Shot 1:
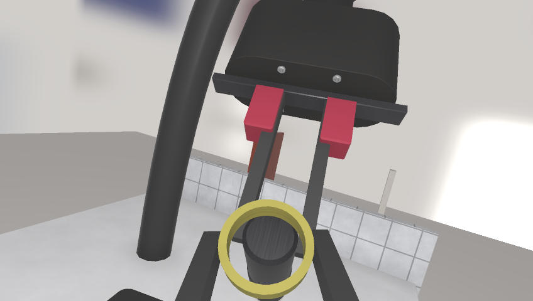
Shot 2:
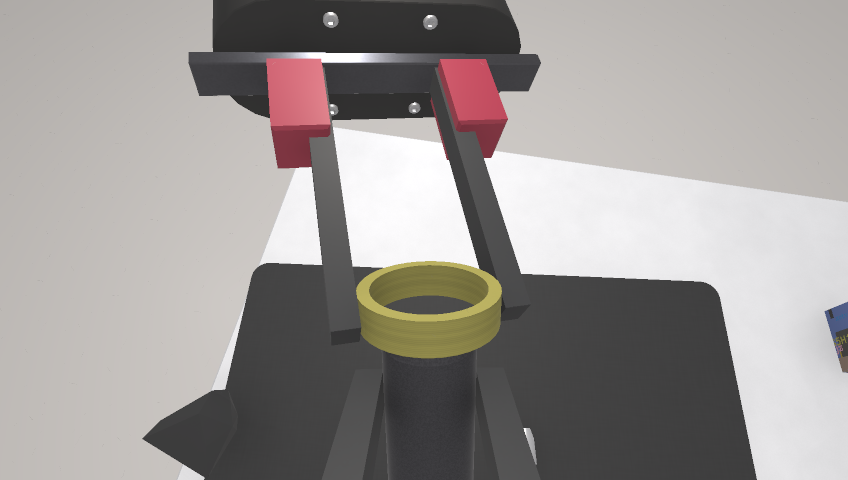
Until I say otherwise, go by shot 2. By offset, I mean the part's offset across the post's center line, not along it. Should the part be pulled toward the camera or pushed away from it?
pulled
